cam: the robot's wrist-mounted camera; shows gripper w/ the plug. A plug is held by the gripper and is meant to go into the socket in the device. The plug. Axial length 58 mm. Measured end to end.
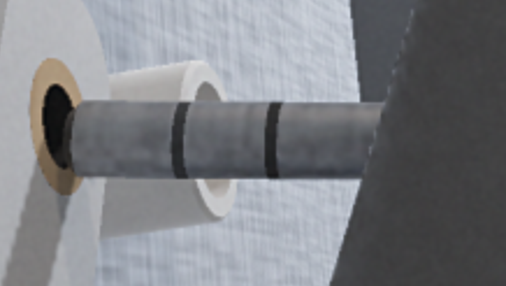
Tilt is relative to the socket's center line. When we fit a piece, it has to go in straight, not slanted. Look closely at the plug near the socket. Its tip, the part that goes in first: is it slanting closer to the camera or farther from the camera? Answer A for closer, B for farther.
A
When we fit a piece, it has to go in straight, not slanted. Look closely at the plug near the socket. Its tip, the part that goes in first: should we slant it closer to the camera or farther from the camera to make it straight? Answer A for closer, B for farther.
B
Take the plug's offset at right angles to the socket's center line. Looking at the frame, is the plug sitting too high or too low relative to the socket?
Too low
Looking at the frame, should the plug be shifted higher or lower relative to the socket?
Higher
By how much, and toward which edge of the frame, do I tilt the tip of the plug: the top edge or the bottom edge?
10° toward the bottom edge
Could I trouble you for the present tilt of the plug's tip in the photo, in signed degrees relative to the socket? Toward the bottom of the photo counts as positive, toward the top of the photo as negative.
-10°
